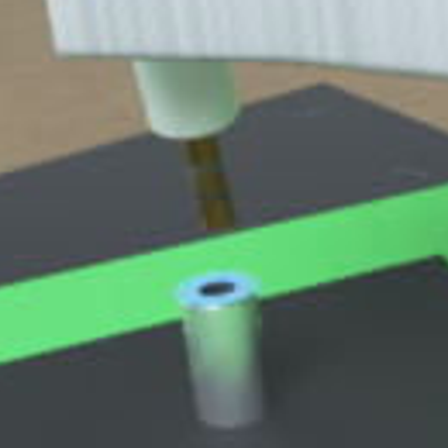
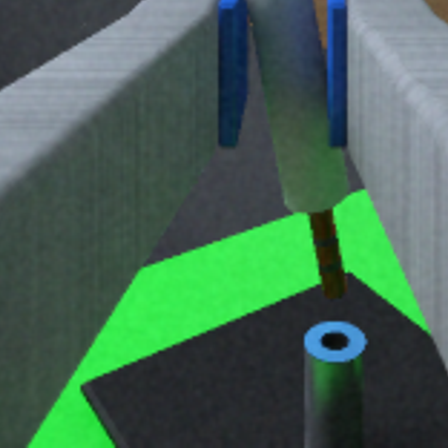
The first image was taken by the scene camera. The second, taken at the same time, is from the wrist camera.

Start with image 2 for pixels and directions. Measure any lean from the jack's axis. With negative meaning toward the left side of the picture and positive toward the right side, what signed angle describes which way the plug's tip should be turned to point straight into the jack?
-11°
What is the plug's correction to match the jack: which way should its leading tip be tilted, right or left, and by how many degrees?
Left, 11 degrees
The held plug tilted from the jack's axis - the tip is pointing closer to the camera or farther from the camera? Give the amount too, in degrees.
0 degrees
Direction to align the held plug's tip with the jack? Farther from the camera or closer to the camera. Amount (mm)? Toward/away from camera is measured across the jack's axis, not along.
1.4 mm farther
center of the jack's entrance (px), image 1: (217, 289)
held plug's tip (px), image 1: (220, 226)
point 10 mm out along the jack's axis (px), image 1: (204, 204)
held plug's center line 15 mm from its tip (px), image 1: (192, 106)
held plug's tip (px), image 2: (336, 294)
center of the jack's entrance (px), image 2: (335, 341)
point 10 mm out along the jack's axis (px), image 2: (335, 270)
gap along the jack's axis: 7.4 mm
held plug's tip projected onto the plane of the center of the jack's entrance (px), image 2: (336, 347)
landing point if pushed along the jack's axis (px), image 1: (229, 288)
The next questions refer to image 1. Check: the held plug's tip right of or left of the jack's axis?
right
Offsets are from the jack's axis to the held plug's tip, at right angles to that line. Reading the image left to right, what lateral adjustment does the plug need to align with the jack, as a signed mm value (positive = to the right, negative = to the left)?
-1.4 mm
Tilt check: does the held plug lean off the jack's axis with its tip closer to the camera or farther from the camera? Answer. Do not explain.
farther
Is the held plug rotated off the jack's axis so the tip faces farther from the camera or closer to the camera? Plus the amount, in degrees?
10 degrees farther
